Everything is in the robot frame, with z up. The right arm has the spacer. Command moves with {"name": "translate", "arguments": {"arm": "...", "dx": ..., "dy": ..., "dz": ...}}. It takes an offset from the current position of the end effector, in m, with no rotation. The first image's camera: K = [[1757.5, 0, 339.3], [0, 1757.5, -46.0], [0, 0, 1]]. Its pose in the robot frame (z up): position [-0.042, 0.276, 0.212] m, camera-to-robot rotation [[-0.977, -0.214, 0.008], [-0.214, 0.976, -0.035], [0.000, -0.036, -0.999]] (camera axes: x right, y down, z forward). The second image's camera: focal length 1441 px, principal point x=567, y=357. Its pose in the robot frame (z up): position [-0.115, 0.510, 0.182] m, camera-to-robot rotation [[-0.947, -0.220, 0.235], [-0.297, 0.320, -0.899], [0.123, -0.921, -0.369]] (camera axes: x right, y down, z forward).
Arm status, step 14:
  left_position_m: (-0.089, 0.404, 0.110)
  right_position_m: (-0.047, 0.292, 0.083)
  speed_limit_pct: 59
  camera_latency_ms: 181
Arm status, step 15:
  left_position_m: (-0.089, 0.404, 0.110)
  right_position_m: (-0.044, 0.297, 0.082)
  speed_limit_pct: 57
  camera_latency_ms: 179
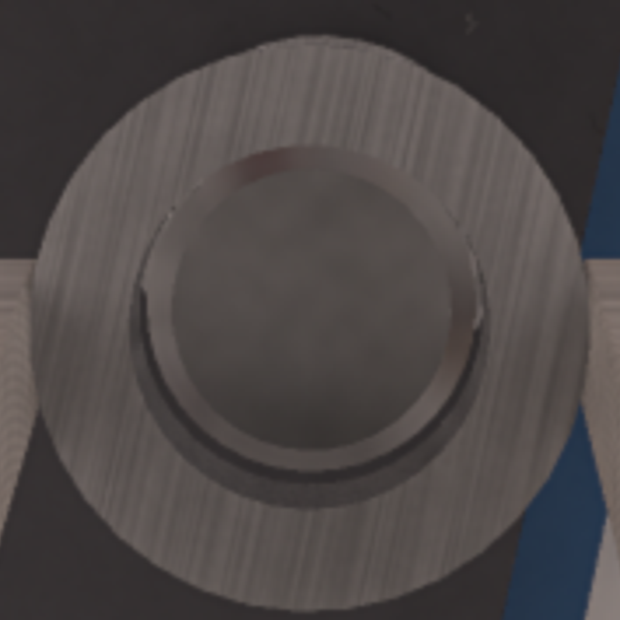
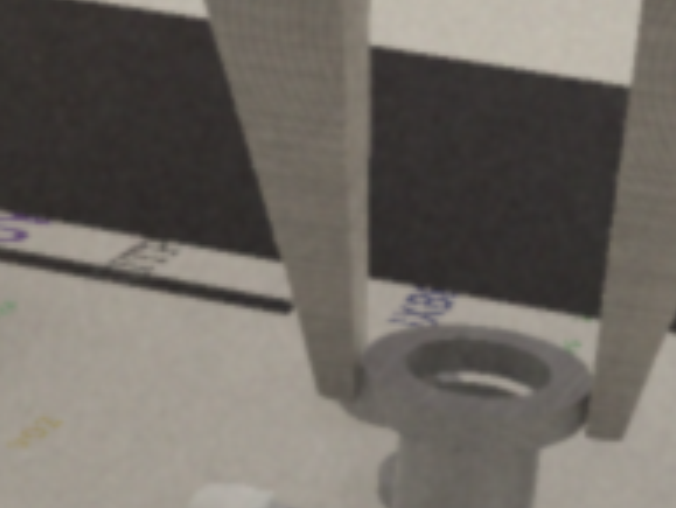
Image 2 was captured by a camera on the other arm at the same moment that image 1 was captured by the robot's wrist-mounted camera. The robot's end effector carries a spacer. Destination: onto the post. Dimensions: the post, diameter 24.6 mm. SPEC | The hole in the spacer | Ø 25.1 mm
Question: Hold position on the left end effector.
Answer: {"name": "translate", "arguments": {"arm": "left", "dx": 0.000, "dy": 0.000, "dz": 0.000}}

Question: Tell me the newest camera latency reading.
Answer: 179 ms
